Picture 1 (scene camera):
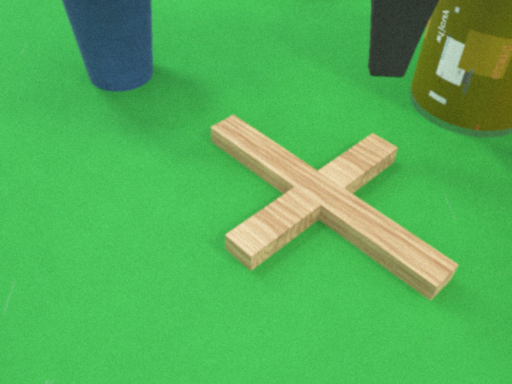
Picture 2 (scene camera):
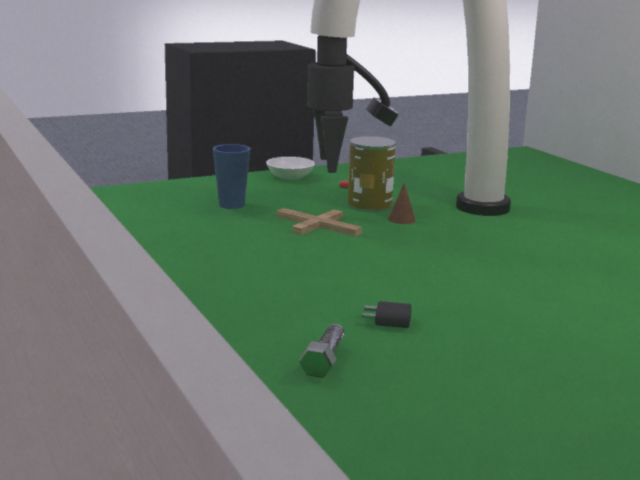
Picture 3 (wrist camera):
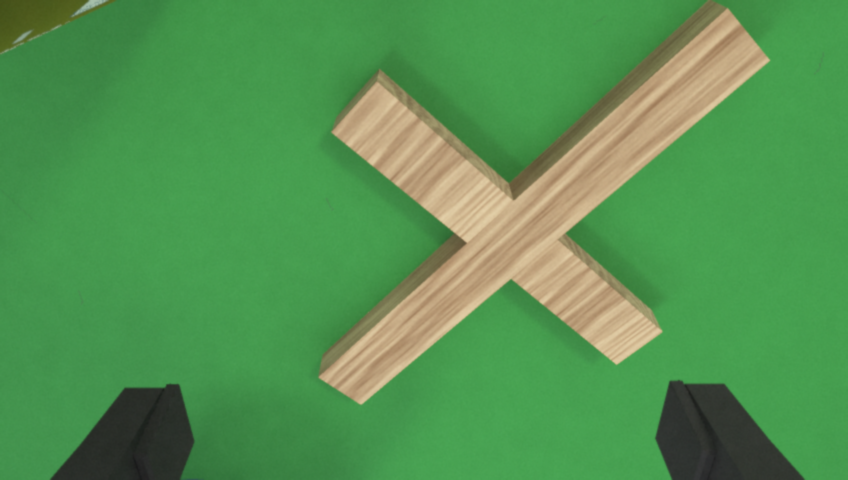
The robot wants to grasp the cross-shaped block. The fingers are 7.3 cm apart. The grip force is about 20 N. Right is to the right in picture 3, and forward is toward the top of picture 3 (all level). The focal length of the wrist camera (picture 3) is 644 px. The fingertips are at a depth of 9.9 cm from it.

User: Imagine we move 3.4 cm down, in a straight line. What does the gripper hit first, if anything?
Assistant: Nothing

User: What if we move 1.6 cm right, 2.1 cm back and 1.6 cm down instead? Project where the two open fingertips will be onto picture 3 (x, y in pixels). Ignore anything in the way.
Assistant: [318, 429] and [696, 426]
